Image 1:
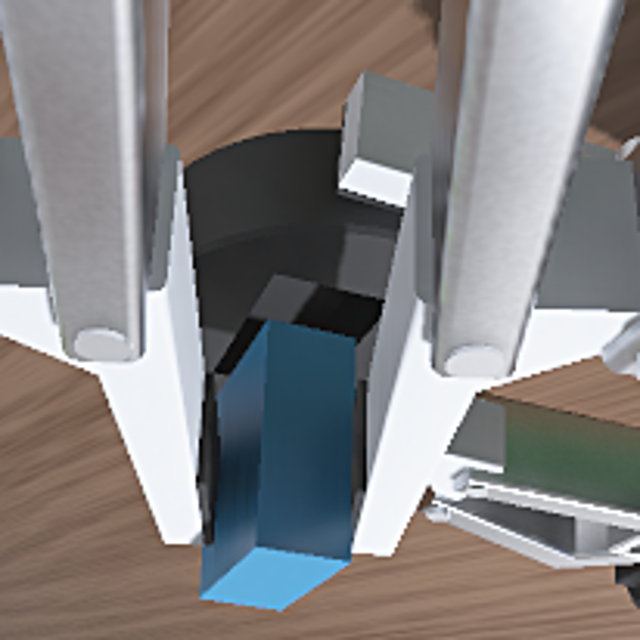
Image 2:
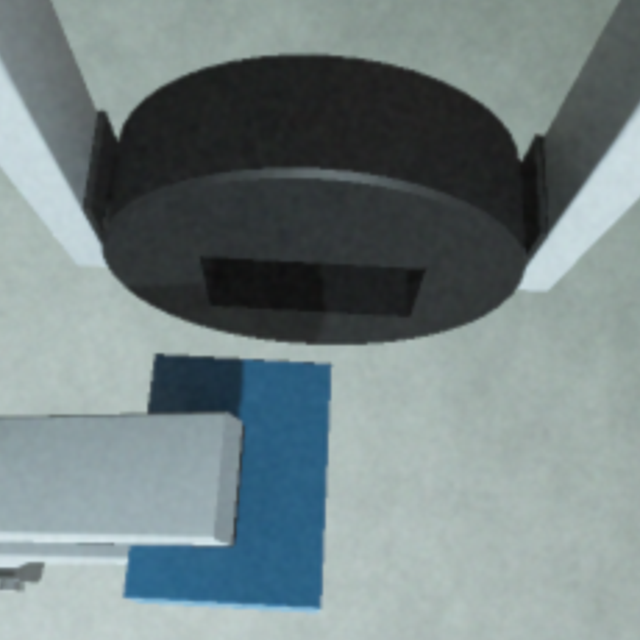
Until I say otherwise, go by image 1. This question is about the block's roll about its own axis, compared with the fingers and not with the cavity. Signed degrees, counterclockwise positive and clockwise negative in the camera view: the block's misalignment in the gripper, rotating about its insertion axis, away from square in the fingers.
-19°
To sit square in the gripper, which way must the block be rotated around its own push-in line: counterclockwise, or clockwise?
It must be rotated counterclockwise, by 19 degrees.
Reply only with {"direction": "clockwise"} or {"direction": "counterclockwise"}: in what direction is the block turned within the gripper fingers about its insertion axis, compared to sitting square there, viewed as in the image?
{"direction": "clockwise"}
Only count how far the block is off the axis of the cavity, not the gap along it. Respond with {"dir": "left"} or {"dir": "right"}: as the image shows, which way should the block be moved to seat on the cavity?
{"dir": "right"}
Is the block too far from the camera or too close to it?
Too close to the camera, by 9.9 mm.
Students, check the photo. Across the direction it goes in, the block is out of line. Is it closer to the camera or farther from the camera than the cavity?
Closer
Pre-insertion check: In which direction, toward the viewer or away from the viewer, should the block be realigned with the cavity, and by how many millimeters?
Away from the viewer, 9.9 mm
